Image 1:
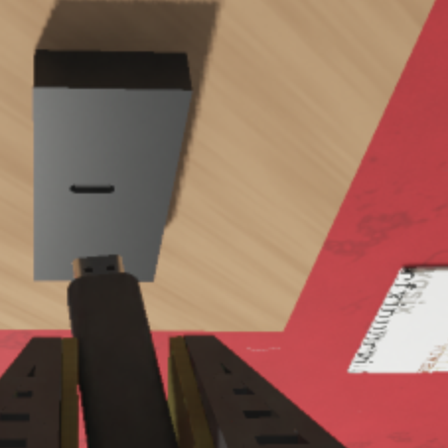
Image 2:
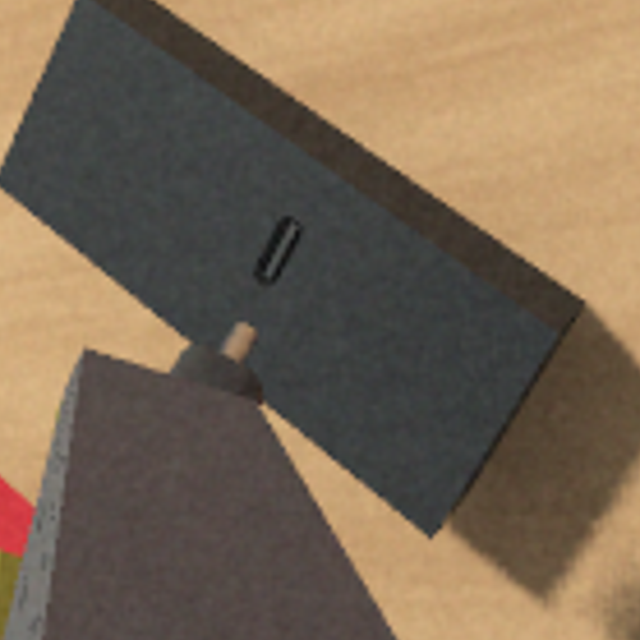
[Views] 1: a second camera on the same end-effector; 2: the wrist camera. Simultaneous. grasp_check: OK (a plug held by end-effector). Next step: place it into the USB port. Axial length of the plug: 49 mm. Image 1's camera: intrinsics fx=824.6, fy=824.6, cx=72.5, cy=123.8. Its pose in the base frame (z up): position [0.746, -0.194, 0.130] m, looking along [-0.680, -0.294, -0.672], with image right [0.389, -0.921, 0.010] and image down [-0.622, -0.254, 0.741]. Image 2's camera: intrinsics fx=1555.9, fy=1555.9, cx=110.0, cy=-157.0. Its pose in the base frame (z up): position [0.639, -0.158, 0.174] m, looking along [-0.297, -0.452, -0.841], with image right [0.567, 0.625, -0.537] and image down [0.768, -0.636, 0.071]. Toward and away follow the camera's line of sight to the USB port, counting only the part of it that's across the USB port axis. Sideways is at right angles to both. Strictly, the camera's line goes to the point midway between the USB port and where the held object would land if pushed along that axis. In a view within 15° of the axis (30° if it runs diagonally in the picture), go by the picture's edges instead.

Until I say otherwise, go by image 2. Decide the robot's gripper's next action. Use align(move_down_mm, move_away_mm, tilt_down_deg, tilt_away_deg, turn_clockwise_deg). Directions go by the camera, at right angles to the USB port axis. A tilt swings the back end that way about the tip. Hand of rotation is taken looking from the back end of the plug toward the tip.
align(-5.7, 2.4, -15, 1, 3)
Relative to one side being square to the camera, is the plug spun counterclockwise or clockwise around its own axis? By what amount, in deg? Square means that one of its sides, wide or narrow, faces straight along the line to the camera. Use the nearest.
4° counterclockwise
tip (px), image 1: x=96, y=260
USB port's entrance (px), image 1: x=92, y=188
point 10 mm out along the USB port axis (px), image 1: x=93, y=232
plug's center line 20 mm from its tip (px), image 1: x=114, y=355
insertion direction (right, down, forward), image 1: [-0.01, -0.74, 0.67]
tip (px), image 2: x=234, y=358
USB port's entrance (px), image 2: x=277, y=252
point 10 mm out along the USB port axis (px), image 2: x=231, y=282
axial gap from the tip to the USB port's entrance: 19.9 mm
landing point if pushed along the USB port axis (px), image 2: x=327, y=289
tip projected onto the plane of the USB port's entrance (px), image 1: x=93, y=167
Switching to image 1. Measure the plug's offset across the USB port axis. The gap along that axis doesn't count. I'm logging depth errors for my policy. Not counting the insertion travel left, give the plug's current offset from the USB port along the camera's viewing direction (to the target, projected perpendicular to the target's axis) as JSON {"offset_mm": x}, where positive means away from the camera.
{"offset_mm": -6.2}
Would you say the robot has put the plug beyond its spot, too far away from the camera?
No
